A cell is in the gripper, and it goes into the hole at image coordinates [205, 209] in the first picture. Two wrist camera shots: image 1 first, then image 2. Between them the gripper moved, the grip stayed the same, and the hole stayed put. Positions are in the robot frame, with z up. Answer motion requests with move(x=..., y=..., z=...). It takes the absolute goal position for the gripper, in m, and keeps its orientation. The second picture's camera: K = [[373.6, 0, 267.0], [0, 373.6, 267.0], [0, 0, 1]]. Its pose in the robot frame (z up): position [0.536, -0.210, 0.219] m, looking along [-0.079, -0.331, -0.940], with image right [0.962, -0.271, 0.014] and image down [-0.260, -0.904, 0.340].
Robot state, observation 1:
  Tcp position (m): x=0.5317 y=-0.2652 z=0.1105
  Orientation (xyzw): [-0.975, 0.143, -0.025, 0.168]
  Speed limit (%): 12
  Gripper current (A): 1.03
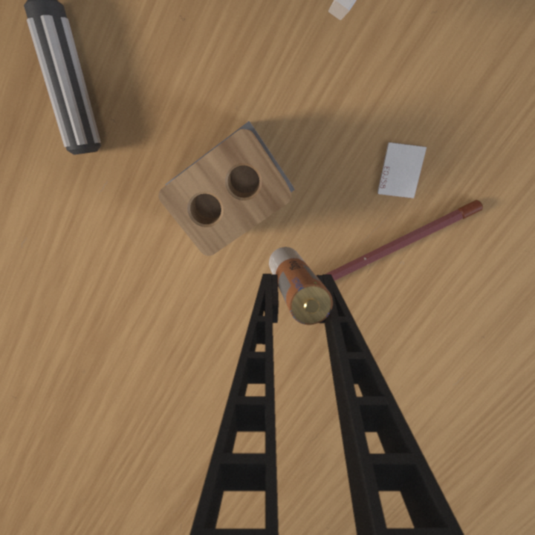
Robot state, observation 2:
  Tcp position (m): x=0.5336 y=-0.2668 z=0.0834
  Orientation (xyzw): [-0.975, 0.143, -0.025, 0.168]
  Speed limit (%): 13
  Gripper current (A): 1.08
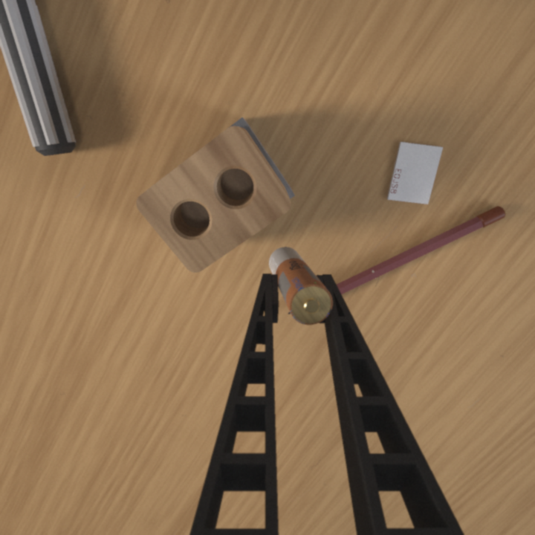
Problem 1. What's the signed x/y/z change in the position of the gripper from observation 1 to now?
x=0.0019 y=-0.0016 z=-0.0271
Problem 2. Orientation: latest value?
[-0.975, 0.143, -0.025, 0.168]
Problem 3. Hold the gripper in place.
move(x=0.5336, y=-0.2668, z=0.0834)
